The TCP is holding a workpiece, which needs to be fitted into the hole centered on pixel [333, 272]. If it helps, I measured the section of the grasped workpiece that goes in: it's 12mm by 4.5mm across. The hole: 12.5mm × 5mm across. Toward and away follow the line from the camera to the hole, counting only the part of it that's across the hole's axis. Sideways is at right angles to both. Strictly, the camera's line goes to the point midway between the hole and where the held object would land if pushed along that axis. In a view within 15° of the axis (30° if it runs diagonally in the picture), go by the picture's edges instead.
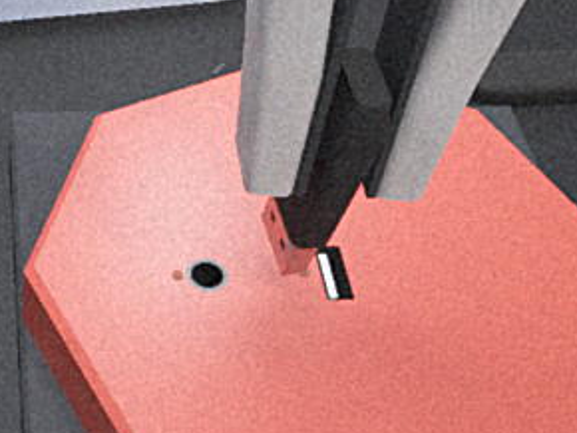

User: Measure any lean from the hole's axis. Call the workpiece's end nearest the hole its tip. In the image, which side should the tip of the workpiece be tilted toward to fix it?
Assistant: Right

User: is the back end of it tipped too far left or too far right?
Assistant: right

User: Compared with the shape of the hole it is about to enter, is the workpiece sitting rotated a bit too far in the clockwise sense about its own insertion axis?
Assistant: No

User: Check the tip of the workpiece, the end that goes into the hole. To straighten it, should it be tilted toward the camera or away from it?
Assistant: Toward the camera

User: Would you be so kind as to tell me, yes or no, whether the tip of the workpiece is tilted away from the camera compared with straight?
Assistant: Yes

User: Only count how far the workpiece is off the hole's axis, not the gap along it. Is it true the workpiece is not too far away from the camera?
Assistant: Yes

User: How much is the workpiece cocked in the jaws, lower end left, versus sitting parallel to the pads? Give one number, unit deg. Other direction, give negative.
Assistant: 0

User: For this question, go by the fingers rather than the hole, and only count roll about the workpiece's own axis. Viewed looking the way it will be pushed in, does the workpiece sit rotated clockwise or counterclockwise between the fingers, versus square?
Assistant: counterclockwise

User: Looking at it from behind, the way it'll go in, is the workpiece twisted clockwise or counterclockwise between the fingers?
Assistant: counterclockwise

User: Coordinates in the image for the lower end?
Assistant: (282, 243)

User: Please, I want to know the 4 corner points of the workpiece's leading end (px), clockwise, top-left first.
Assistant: (260, 215), (284, 211), (306, 272), (281, 276)

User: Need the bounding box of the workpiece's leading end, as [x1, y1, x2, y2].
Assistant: [260, 211, 306, 276]

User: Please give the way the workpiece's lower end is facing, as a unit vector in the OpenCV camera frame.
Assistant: [-0.06, 0.54, 0.84]

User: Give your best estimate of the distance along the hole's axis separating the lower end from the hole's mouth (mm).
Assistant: 8.6

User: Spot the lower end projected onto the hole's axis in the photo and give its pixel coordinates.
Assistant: (343, 241)

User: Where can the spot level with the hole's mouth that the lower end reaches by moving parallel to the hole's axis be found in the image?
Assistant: (274, 274)
